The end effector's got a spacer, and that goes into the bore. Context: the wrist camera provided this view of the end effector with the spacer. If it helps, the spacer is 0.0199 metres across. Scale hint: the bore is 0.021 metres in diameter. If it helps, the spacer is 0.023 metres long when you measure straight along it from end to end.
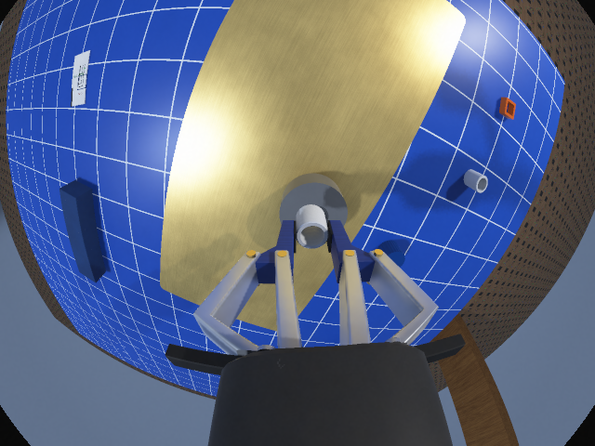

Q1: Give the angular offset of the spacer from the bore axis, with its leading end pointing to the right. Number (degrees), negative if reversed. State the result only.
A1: 0
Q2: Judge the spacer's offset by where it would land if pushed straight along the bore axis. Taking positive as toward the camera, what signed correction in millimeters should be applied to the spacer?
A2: -16.6 mm
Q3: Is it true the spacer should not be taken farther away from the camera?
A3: No
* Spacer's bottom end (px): (310, 217)
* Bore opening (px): (316, 216)
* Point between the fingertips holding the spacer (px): (311, 229)
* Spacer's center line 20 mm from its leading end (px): (312, 233)
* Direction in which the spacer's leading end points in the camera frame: [0.00, -0.48, 0.88]
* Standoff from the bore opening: 32.0 mm
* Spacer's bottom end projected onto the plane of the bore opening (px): (308, 199)
